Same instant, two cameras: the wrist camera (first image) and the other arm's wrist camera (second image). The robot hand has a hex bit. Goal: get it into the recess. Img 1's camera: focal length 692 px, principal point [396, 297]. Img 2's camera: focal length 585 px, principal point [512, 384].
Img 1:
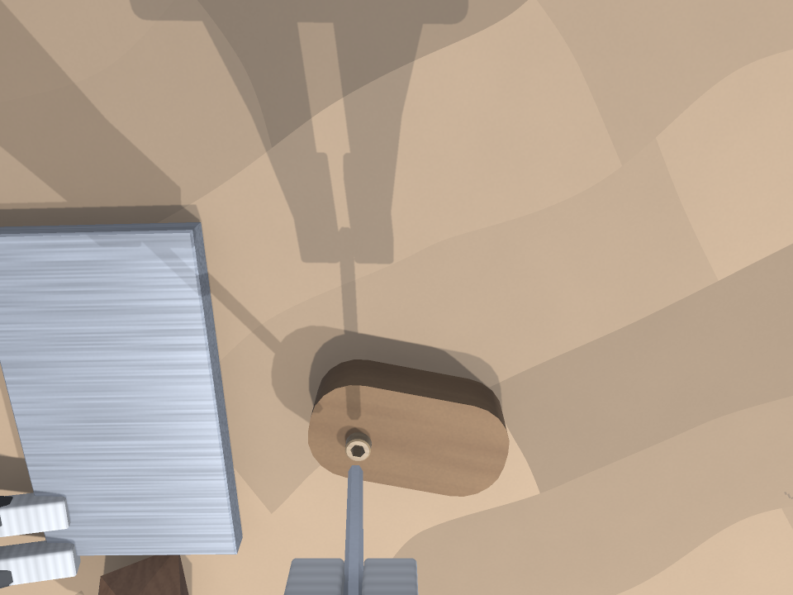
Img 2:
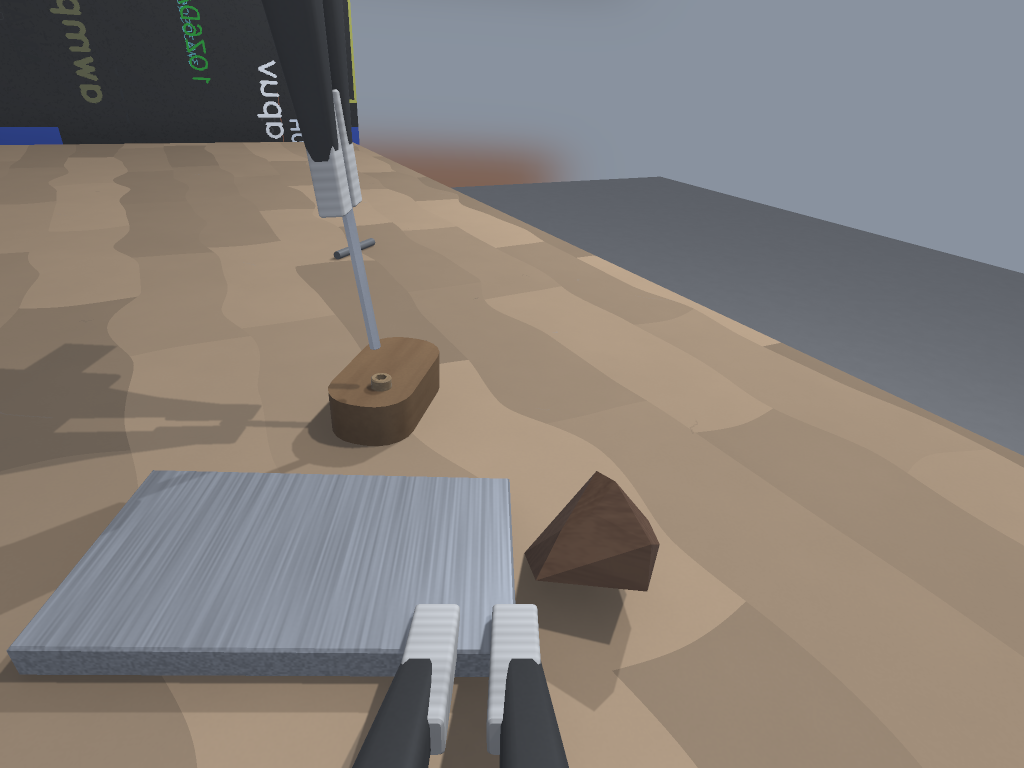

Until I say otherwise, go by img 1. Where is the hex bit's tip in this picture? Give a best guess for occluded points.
[355, 470]
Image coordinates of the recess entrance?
[357, 451]
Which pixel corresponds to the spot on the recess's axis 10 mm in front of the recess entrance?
[354, 474]
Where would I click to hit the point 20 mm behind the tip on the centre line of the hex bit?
[354, 513]
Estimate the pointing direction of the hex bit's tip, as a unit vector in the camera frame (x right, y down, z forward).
[-0.05, -0.21, 0.98]
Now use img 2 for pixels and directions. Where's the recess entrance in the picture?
[381, 377]
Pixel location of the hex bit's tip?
[375, 348]
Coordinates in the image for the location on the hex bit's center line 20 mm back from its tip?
[363, 288]
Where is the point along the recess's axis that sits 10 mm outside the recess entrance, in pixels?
[379, 349]
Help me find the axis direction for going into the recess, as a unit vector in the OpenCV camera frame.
[-0.06, 0.87, 0.49]
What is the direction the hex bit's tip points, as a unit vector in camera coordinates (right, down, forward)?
[0.09, 0.90, 0.42]
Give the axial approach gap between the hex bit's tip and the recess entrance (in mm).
10.4
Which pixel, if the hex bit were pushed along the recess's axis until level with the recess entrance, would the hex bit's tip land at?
[377, 376]
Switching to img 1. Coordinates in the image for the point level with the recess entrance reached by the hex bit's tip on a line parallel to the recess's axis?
[358, 446]
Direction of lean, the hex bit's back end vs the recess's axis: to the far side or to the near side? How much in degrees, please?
9° to the near side
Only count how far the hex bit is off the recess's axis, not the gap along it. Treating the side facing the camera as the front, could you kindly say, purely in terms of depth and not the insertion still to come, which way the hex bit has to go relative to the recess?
Toward the back
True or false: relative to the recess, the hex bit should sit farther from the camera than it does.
True
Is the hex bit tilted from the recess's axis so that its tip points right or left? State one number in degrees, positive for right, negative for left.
-3
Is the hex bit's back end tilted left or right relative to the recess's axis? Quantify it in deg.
3° right
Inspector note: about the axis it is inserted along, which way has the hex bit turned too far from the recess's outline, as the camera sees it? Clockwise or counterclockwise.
counterclockwise
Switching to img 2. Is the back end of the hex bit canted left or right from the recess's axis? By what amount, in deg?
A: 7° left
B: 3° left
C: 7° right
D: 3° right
A
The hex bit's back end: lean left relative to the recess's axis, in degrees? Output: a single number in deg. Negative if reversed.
7
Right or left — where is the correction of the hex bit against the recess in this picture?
Right
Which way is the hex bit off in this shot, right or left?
It's off to the left.
